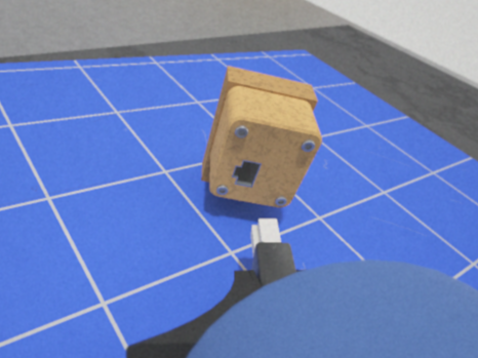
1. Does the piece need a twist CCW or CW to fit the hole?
It needs an 11.3° twist CW.

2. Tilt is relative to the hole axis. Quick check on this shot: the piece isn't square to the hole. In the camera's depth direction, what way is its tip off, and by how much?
Away from the camera, 2.9°

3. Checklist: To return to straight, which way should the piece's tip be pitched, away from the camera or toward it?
The tip should be pitched 2.9° toward the camera.

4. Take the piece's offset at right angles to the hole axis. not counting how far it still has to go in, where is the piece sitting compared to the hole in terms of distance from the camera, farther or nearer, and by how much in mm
farther, 8.1 mm

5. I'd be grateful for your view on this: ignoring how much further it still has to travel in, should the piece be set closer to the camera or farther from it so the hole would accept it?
closer

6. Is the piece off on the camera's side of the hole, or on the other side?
the other side

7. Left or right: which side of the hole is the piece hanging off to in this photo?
right
